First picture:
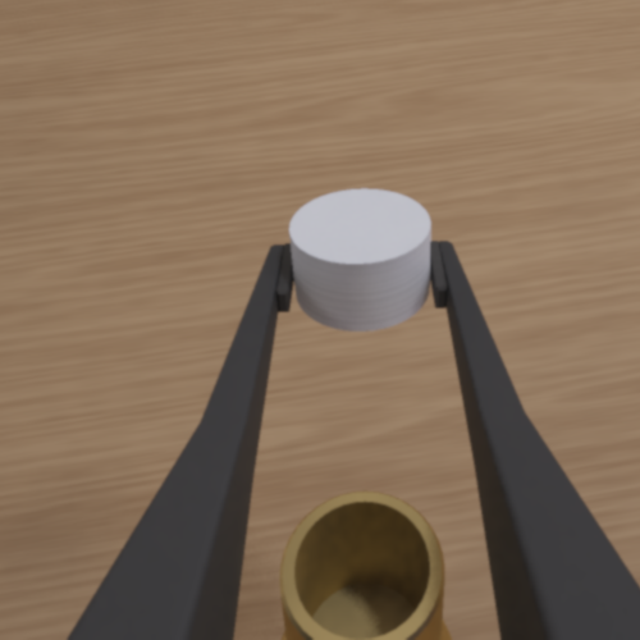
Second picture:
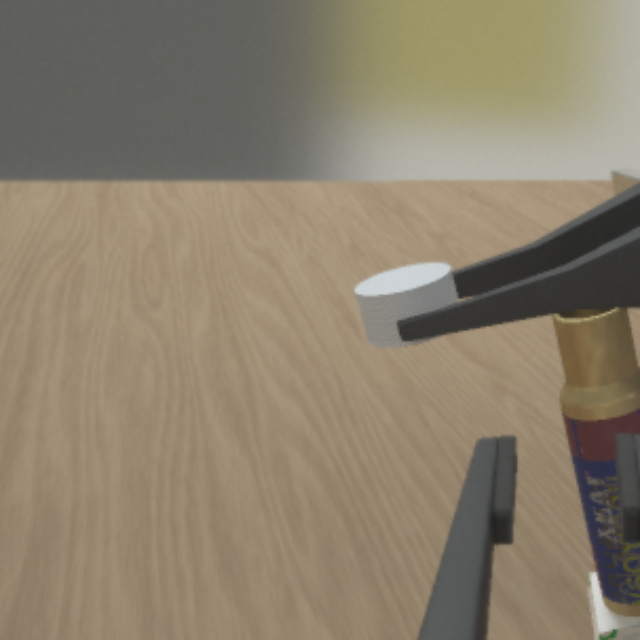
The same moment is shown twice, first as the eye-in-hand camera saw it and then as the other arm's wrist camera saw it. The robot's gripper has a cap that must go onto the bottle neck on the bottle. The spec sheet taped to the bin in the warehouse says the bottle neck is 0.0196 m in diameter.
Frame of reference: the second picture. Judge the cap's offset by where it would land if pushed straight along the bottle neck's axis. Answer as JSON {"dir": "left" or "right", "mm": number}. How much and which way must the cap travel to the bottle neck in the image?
{"dir": "right", "mm": 43.7}
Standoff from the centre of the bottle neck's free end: 6.7 mm
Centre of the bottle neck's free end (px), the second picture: [589, 308]
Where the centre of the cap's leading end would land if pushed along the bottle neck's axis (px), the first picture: [363, 317]
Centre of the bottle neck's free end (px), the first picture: [362, 563]
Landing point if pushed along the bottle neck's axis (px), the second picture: [422, 354]
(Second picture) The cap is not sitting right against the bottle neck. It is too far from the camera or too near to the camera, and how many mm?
Too near to the camera, by 6.8 mm.
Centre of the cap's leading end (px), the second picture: [415, 329]
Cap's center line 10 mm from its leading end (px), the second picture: [406, 291]
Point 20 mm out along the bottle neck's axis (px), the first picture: [358, 443]
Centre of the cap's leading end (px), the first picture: [363, 287]
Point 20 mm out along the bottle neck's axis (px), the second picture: [573, 234]
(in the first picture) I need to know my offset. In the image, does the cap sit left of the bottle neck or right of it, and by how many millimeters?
Right of it, 1.1 mm
